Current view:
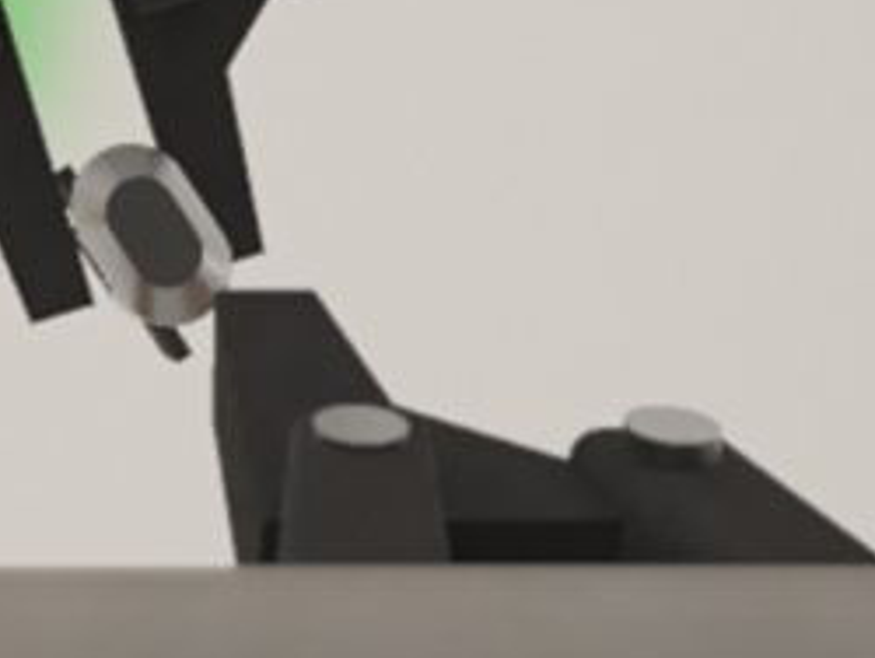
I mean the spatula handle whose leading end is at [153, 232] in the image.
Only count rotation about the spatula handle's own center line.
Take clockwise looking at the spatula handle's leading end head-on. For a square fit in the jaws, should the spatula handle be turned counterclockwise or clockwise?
clockwise
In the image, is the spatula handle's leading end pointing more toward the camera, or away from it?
toward
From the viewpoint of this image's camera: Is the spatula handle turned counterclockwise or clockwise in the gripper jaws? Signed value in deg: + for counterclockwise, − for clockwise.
+16
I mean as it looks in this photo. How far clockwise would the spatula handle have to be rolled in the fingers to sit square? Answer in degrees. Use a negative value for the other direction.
+16
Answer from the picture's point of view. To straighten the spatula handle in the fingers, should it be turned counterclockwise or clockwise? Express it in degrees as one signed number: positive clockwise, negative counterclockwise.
+16
